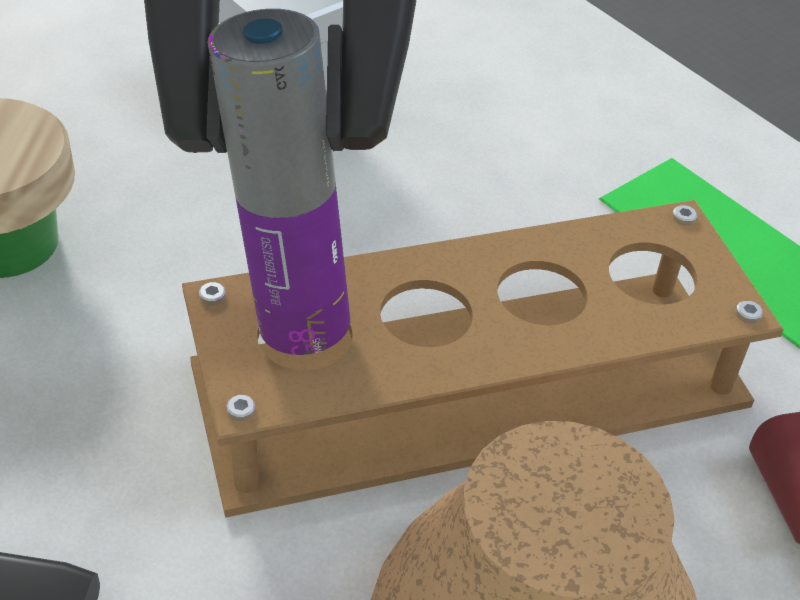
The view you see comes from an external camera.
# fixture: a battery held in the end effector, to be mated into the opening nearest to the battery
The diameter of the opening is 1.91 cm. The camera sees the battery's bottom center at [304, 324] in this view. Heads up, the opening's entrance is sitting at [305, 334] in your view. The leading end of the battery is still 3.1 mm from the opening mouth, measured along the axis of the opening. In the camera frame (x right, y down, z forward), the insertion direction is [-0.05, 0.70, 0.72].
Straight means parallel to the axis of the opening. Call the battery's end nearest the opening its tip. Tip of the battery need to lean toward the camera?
No
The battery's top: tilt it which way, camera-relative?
Toward the camera.
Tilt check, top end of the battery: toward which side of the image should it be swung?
Right
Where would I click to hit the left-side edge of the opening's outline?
[257, 334]
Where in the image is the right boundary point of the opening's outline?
[352, 333]
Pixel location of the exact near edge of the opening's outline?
[305, 370]
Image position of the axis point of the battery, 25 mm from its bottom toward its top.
[290, 226]
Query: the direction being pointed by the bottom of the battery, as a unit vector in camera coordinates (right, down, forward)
[0.05, 0.74, 0.67]
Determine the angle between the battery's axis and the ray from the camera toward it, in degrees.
47
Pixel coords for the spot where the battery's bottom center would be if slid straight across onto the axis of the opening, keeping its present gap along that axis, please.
[304, 323]
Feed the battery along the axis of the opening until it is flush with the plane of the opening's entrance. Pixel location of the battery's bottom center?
[304, 334]
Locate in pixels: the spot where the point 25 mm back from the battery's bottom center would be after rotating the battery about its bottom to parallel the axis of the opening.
[304, 231]
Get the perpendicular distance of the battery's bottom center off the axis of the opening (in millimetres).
0.1
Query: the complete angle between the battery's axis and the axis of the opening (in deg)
7
